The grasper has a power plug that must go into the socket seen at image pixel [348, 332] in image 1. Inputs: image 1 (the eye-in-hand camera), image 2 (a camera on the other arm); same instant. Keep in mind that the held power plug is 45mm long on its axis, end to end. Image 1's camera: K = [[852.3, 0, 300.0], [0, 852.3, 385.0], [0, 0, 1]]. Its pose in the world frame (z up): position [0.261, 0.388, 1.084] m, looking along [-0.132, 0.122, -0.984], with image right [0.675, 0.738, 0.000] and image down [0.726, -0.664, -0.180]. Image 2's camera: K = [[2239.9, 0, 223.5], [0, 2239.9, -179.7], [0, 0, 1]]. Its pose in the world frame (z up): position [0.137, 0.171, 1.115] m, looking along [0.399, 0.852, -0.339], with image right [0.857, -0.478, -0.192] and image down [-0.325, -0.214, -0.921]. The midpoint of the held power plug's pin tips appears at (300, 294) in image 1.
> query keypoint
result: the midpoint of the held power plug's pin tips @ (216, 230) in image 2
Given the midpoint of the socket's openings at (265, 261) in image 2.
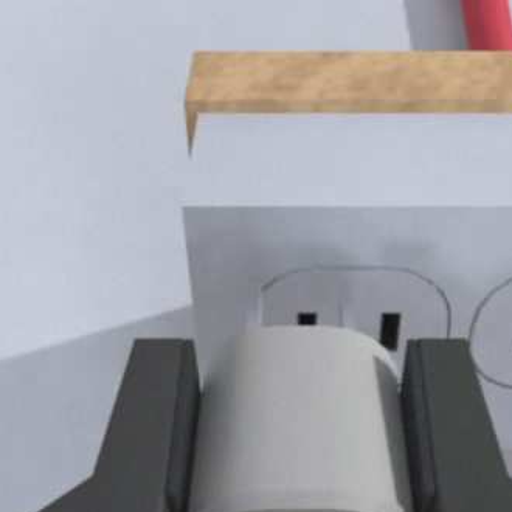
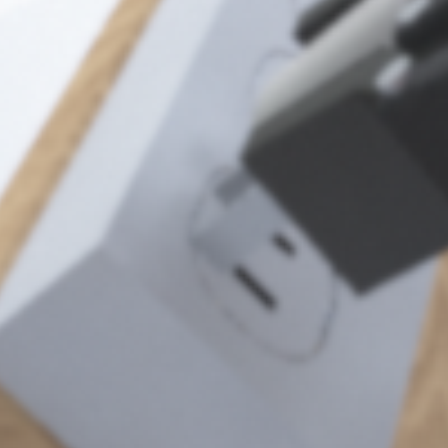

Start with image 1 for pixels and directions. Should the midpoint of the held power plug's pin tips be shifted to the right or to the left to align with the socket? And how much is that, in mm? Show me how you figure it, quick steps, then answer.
Tip at (300, 294), socket at (348, 332)
Gap along the axis ≈ 2.9 mm
Pushed straight in, it lands at (300, 282)
Its miss has a component of 46.0 px to the left
Scale that way ≈ 6.68 px/mm
Offset = 46.0 / 6.68 = 6.9 mm
Answer: 6.9 mm right

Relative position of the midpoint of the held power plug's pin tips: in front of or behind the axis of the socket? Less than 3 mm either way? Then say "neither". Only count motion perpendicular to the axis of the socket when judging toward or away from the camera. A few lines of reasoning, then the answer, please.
Image 1: tip at (300, 294), socket at (348, 332)
Image 2: tip at (216, 230), socket at (265, 261)
Let g be the gap along the axis, d the offset away from image 1's camera, and s the offset to the right in image 1
s ≈ -6.9 mm
In image 1 it looks -5.8 mm out along the axis: 0.66 g + 0.75 d + 0.03 s = -5.8
In image 2 it looks -7.0 mm across the axis (down is positive): 0.94 d - 0.35 s = -7.0
Solving: g = 2.9 mm, d = -10.0 mm
Answer: in front
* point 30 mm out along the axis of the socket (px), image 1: (357, 485)
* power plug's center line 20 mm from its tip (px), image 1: (300, 393)
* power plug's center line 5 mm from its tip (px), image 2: (242, 210)
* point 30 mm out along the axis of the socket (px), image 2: (421, 139)
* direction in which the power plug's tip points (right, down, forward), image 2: [-0.67, 0.61, 0.43]
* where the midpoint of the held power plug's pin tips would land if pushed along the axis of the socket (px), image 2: (201, 242)

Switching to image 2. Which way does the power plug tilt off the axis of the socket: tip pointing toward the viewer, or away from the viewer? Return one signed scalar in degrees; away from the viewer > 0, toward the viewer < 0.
0
